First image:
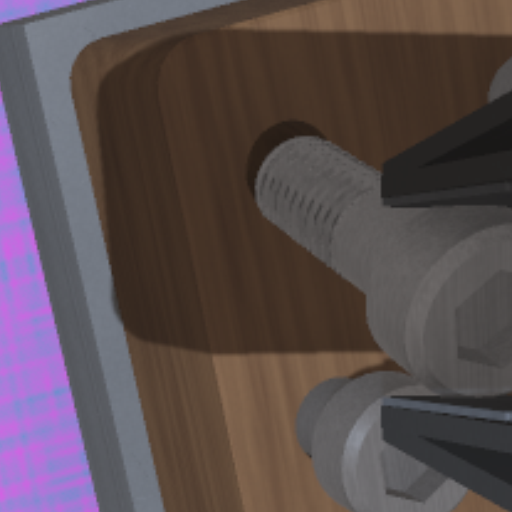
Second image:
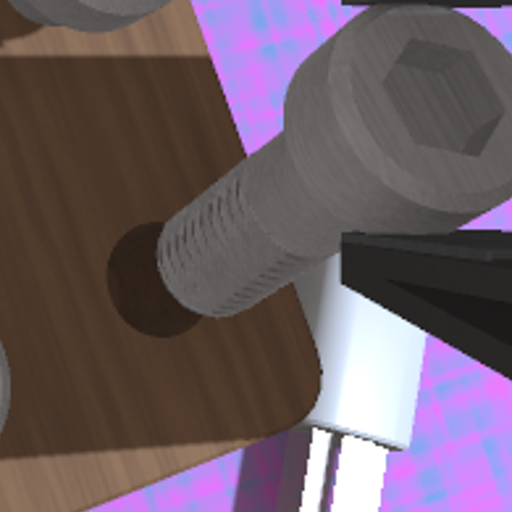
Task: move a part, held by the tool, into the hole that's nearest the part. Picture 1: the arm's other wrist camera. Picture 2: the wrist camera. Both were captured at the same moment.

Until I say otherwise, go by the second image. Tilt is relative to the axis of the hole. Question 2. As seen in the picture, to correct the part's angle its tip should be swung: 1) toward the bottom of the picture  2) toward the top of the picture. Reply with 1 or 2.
2

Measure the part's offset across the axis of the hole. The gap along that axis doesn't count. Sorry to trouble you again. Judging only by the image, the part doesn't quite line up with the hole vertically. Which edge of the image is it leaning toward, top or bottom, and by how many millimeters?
Top, 0.7 mm

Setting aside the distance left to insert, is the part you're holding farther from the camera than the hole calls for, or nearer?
Farther

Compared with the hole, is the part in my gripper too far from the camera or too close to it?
It's too far from the camera.
